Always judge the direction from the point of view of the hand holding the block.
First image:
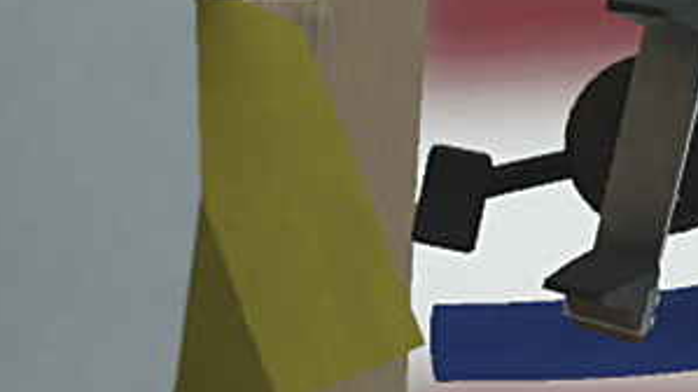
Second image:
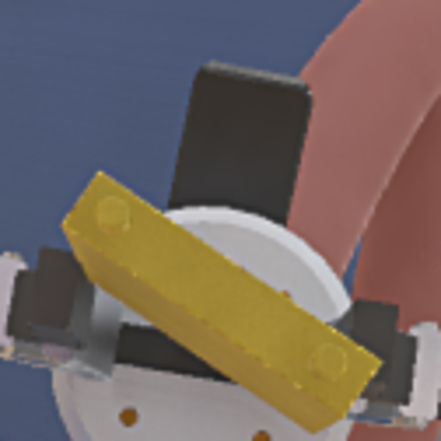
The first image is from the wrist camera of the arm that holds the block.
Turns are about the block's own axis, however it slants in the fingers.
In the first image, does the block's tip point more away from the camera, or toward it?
away
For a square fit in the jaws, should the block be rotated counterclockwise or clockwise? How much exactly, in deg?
clockwise, 25.3°
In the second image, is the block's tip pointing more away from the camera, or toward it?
toward
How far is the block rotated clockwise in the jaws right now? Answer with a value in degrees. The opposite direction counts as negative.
-25.3
